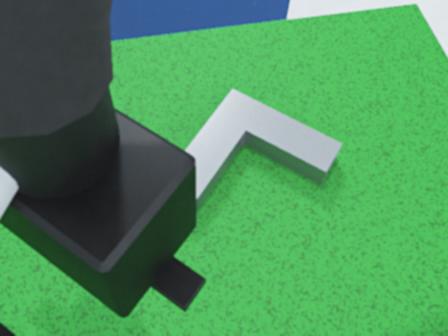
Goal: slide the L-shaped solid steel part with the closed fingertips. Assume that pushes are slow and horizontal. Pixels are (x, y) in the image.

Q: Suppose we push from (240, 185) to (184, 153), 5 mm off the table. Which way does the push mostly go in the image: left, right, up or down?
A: left

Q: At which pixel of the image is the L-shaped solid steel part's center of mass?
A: (245, 147)

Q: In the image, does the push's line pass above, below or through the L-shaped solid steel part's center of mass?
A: Below it

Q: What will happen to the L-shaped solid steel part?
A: It slides, and turns clockwise by about 30° (seen from above).
